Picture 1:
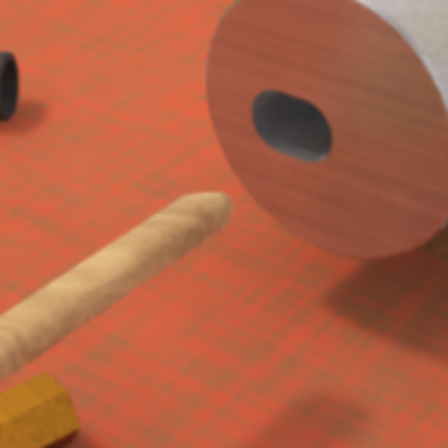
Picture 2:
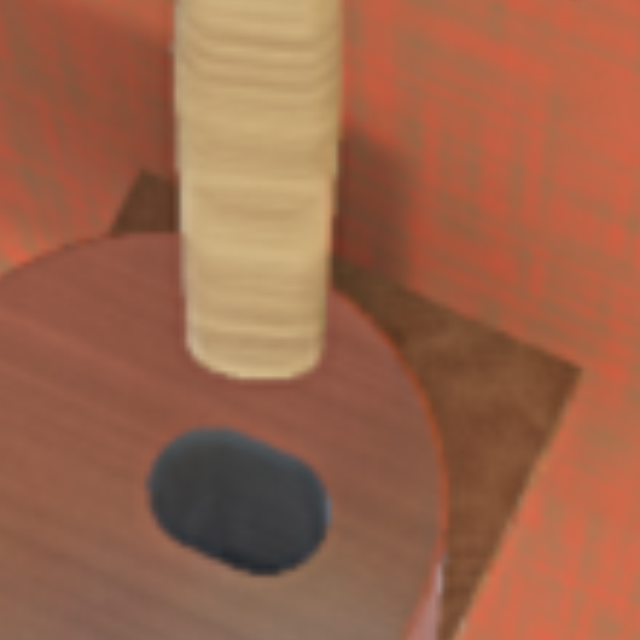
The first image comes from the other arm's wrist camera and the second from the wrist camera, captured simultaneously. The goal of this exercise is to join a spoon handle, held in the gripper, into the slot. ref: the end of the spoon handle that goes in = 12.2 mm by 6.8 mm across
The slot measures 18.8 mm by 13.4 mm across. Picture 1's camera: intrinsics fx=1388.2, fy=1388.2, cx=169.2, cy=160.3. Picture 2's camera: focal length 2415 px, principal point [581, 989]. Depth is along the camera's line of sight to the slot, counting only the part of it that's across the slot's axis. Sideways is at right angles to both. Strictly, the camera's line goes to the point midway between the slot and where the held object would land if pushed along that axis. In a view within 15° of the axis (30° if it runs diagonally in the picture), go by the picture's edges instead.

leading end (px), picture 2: [254, 357]
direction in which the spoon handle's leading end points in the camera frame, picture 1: [0.67, -0.42, 0.61]
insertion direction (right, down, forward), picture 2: [-0.09, 0.18, 0.98]
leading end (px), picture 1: [218, 202]
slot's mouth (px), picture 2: [239, 500]
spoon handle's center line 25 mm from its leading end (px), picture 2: [256, 224]
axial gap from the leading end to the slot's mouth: 23 mm
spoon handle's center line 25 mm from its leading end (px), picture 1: [122, 266]
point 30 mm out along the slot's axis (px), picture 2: [222, 372]
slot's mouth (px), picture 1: [291, 126]
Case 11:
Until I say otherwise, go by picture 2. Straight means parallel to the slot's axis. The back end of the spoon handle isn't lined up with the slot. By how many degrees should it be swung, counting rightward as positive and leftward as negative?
-3°
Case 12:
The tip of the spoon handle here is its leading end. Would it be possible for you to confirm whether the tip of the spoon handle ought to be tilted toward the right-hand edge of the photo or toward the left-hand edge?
It ought to be tilted toward the right-hand edge.
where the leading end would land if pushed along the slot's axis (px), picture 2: [264, 454]
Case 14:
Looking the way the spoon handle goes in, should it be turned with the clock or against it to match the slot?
With it
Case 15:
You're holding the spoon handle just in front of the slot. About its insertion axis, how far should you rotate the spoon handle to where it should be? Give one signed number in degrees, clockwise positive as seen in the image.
+22°
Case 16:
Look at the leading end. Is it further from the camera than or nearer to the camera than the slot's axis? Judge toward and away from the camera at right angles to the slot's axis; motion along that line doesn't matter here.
further
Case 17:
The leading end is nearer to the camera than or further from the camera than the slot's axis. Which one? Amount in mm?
5 mm further
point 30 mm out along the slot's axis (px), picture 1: [192, 194]
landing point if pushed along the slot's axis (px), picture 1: [290, 150]
